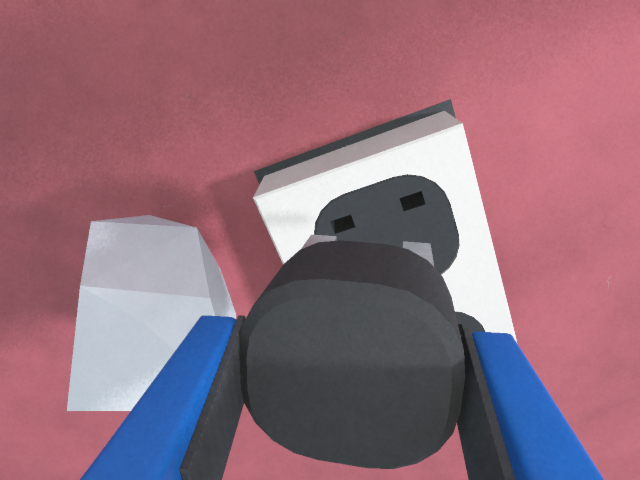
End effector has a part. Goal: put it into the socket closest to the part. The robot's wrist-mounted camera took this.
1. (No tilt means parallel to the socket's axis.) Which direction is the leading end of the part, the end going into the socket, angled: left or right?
right
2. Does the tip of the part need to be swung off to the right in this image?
No.
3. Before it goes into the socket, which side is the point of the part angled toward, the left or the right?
It's angled toward the right.
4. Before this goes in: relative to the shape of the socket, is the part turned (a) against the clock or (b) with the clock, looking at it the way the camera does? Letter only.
b
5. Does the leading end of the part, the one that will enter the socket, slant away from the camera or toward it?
away
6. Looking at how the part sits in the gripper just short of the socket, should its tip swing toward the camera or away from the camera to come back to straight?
Its tip should swing 8° toward the camera.
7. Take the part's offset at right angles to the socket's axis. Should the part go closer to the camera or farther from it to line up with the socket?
Farther
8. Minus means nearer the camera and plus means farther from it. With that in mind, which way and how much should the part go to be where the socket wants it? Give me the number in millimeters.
+3.9 mm
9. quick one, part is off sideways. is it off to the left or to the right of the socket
to the left
